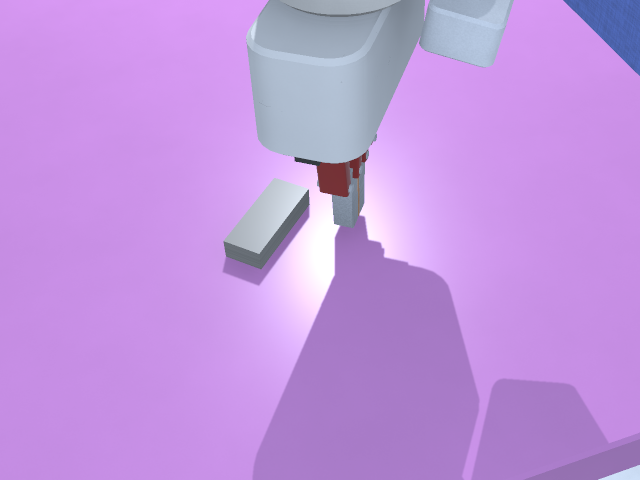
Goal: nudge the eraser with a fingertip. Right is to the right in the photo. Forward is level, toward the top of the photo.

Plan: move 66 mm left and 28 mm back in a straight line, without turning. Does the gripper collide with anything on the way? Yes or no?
Yes
